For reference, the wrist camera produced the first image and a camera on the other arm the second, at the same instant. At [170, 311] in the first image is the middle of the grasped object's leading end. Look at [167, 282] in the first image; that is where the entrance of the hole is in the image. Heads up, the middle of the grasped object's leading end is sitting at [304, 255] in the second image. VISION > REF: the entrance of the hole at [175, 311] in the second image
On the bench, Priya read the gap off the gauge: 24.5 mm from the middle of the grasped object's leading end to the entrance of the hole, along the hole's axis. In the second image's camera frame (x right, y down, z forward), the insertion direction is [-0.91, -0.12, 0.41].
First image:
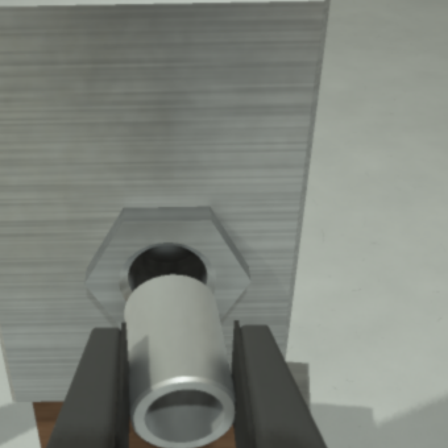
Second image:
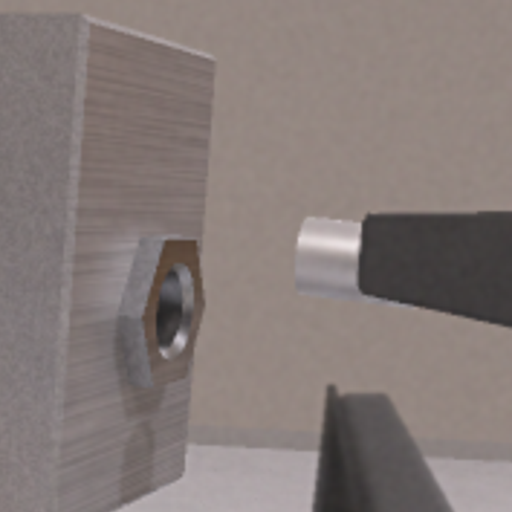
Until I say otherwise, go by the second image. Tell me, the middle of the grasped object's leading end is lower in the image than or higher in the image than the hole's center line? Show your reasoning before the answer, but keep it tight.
Leading end at [304, 255], hole at [175, 311]
Gap along the axis ≈ 24.5 mm
Pushed straight in, it lands at [181, 243]
Its miss has a component of 68.2 px up in the image
Scale that way ≈ 5.23 px/mm
Offset = 68.2 / 5.23 = 13.0 mm
Final answer: Higher
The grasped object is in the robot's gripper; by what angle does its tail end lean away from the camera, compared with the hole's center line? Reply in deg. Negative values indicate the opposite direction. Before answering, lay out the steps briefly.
Leading end at [304, 255]
10 mm back along its center line: [357, 262]
If it were straight, that would be at [356, 261]
The difference has a component of 0.9 px away from the camera
At about 1.32 px/mm, that's 0.9 / 1.32 = 0.7 mm
Its tail end leans asin(0.7 / 10) = 4° that way, so its leading end points towards the camera
Final answer: 4
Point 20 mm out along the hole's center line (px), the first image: [169, 353]
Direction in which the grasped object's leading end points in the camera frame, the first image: [-0.08, -0.64, 0.76]
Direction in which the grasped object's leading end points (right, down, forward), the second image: [-0.93, -0.14, 0.34]
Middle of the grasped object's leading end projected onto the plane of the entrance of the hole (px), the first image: [168, 225]
